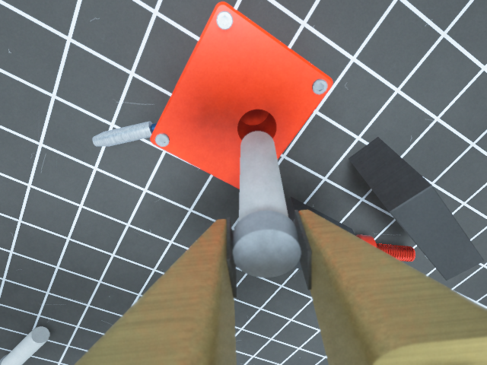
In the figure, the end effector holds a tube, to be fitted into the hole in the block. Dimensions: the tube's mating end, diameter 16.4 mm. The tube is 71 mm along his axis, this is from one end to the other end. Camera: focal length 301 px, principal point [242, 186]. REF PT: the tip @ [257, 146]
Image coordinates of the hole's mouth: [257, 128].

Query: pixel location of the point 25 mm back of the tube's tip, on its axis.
[259, 172]
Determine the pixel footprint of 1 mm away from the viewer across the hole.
2.0
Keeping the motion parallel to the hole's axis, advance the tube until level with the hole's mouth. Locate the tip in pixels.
[257, 144]
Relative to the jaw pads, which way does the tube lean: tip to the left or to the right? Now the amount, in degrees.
right, 3°
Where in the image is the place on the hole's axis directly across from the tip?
[257, 129]
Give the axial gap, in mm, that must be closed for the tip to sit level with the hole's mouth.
1.7 mm
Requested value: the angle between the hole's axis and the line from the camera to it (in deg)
20°
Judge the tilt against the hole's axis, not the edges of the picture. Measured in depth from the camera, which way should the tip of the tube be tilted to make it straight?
Away from the camera
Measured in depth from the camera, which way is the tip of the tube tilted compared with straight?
Toward the camera
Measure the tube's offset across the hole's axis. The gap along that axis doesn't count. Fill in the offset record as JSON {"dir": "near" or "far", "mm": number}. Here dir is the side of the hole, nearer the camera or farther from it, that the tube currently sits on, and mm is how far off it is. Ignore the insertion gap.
{"dir": "far", "mm": 8.1}
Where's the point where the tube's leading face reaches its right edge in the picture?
[272, 143]
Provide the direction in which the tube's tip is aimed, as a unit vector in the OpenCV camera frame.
[0.01, -0.56, 0.83]
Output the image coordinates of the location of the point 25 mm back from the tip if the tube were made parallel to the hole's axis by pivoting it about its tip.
[261, 170]
